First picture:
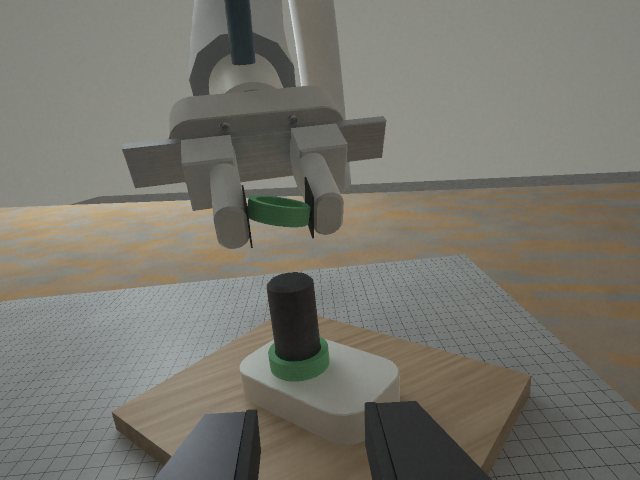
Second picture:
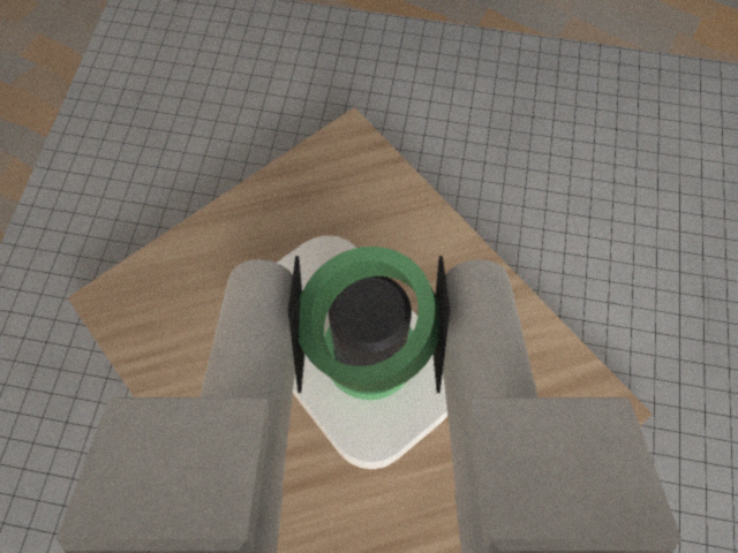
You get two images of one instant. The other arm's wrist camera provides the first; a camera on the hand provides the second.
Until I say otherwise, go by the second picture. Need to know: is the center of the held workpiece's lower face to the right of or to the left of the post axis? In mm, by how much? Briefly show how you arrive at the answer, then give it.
Bottom at (374, 324), post at (369, 309)
Gap along the axis ≈ 23.6 mm
Pushed straight on, it lands at (373, 356)
Its miss has a component of 4.0 px to the right
Scale that way ≈ 4.27 px/mm
Offset = 4.0 / 4.27 = 0.9 mm
Answer: Right, 0.9 mm

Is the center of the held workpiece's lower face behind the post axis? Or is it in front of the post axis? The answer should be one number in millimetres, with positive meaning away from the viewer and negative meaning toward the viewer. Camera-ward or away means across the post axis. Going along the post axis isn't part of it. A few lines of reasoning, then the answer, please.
The second picture: bottom at (374, 324), post at (369, 309)
The first picture: bottom at (277, 219), post at (289, 279)
Let g be the gap along the axis, d the offset away from the second picture's camera, and s the offset to the right in the second picture
s ≈ 0.9 mm
In the second picture it looks -3.0 mm out along the axis: 0.33 g + 0.94 d - 0.01 s = -3.0
In the first picture it looks 26.1 mm out along the axis: 0.93 g - 0.36 d - 0.03 s = 26.1
Solving: g = 23.6 mm, d = -11.5 mm
Answer: -11.5

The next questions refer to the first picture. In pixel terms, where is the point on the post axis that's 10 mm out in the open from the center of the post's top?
(286, 257)

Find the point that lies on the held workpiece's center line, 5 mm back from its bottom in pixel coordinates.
(279, 208)

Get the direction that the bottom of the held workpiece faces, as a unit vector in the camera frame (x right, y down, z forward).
[-0.16, 0.96, 0.24]

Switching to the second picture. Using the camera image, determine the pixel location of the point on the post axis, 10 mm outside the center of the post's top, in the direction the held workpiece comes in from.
(370, 294)

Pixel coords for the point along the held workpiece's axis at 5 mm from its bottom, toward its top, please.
(367, 316)

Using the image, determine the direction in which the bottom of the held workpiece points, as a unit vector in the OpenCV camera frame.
[0.26, 0.36, 0.90]

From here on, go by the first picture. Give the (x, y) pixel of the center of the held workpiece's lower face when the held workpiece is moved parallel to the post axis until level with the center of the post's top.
(284, 270)

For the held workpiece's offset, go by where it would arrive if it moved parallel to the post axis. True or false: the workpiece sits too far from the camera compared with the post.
True

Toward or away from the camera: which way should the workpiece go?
Toward the camera
